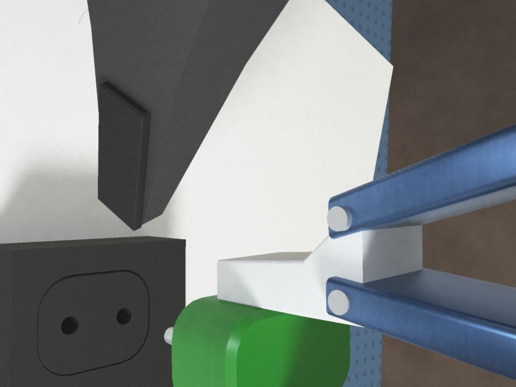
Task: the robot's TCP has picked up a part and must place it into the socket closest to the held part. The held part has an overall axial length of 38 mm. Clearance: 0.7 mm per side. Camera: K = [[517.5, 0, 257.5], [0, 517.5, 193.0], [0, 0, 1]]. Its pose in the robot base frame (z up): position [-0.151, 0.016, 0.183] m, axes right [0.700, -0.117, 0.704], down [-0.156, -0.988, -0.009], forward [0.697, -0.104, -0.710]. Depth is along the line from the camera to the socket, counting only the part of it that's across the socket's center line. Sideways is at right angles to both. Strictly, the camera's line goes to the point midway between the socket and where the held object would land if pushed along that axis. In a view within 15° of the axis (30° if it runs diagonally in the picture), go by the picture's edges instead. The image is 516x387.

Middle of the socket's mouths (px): [98, 320]
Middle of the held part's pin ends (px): [198, 328]
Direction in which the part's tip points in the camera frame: [-0.68, 0.00, 0.73]
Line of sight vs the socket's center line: 30°
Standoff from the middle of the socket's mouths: 42.1 mm
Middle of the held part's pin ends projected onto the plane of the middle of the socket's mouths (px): [121, 306]
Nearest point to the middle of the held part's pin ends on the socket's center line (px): [174, 346]
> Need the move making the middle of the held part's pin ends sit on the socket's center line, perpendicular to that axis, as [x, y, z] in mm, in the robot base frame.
[-8.8, -2.0, 0.0]
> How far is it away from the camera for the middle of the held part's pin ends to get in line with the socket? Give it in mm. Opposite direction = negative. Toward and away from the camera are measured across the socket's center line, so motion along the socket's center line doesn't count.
-6.3
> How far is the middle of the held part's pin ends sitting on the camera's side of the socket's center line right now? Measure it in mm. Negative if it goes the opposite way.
-6.3
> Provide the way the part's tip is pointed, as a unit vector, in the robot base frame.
[0.04, 0.00, -1.00]
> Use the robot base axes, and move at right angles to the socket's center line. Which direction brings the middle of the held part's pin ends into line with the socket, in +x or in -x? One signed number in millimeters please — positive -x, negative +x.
8.8
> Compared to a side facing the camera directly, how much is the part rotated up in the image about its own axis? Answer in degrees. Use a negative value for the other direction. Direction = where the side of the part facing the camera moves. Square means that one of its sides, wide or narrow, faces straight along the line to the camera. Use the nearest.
-24
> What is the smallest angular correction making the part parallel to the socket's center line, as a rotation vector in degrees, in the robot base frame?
[0, 2, 0]
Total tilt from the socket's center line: 2°
